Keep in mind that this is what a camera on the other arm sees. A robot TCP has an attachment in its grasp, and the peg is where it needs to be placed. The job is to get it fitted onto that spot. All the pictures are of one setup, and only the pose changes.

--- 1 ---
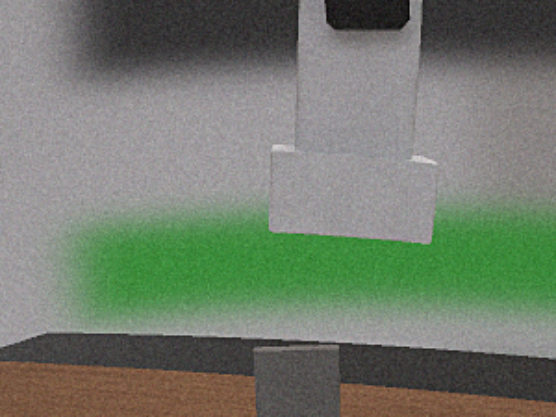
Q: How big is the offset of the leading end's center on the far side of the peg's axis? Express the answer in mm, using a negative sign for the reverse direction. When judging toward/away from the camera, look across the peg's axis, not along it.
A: -2
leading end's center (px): x=347, y=228

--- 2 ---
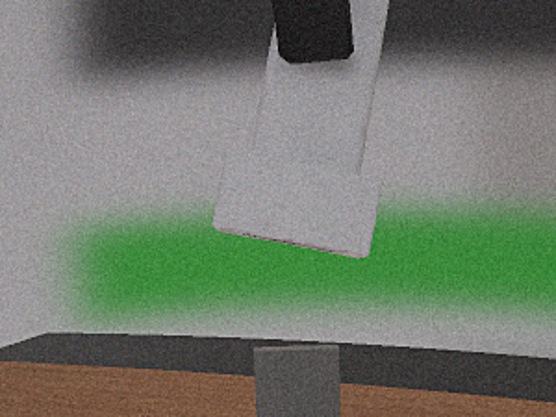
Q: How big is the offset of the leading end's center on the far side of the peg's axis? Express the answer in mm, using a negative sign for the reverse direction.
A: 1
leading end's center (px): x=289, y=242

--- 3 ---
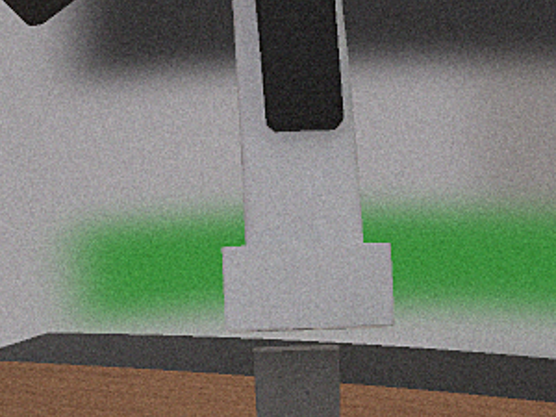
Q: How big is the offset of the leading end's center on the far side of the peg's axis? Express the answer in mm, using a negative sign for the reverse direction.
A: -9
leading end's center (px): x=307, y=329

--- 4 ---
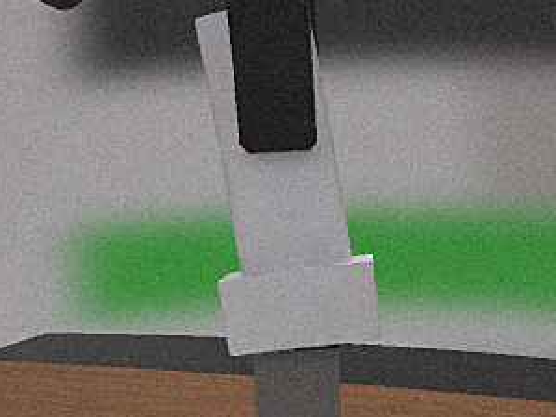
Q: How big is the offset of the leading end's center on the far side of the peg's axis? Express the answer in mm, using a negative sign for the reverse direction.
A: 0
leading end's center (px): x=308, y=338

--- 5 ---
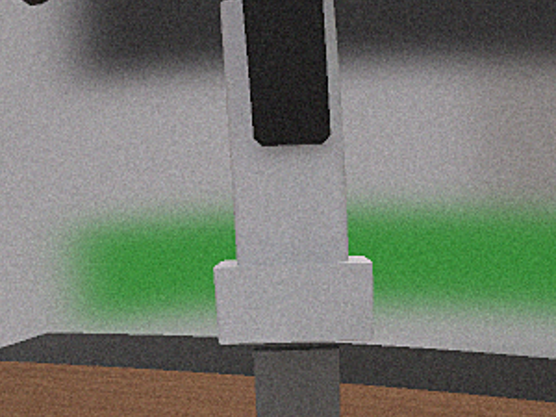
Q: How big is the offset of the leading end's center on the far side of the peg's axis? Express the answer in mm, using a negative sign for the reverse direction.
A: 0
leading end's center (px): x=295, y=333

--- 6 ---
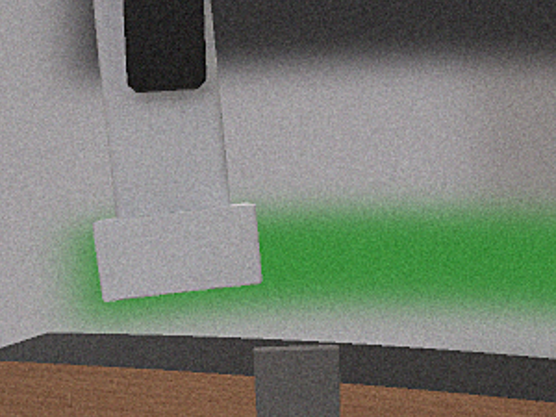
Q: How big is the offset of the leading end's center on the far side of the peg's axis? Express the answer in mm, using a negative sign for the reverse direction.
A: -2
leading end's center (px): x=182, y=286

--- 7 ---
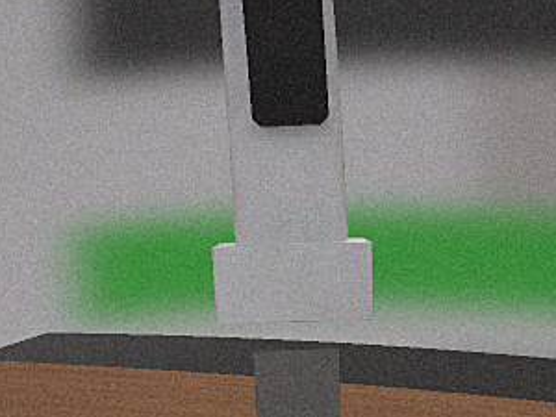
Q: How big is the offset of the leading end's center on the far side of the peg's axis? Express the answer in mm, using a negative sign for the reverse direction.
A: 0
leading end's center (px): x=294, y=315

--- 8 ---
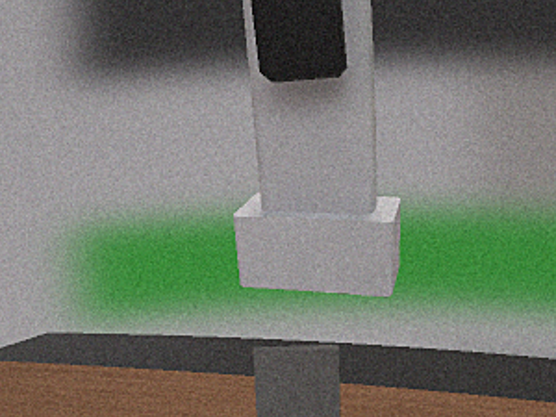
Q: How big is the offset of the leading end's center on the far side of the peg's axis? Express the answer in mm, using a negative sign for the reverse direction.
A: 2
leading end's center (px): x=321, y=275
